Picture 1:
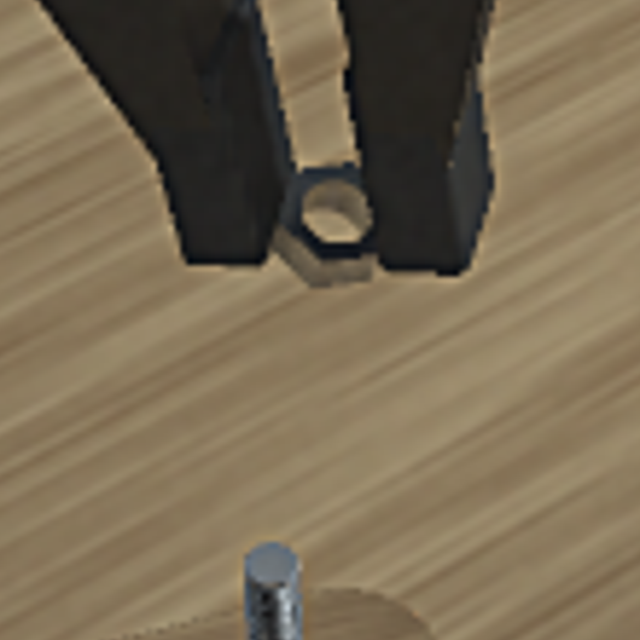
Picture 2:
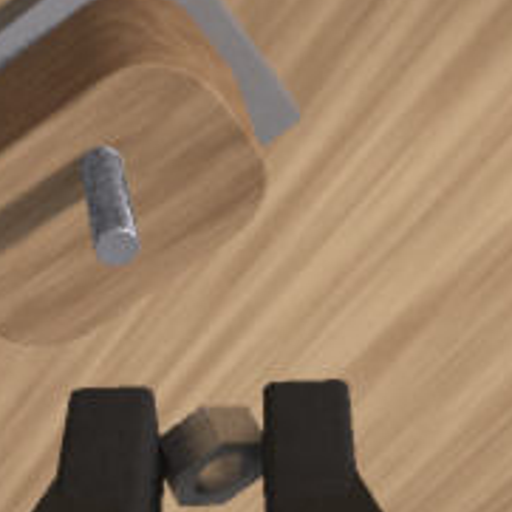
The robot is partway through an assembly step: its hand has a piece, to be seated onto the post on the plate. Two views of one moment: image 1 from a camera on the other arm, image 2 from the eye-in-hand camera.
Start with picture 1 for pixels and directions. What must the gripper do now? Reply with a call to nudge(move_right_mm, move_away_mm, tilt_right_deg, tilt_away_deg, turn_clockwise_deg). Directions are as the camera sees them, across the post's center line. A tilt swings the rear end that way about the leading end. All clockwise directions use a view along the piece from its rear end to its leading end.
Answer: nudge(-6.0, -4.8, -10, 14, 0)
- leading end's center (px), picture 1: [326, 240]
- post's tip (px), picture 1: [271, 563]
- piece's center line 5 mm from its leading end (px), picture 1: [337, 212]
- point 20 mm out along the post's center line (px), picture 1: [266, 439]
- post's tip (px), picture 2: [117, 248]
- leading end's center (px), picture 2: [202, 436]
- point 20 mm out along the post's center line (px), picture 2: [136, 348]
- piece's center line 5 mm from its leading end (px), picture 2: [222, 474]
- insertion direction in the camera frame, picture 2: [-0.17, -0.70, 0.69]
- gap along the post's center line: 42.3 mm
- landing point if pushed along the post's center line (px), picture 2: [148, 201]
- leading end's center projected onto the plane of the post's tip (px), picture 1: [328, 525]
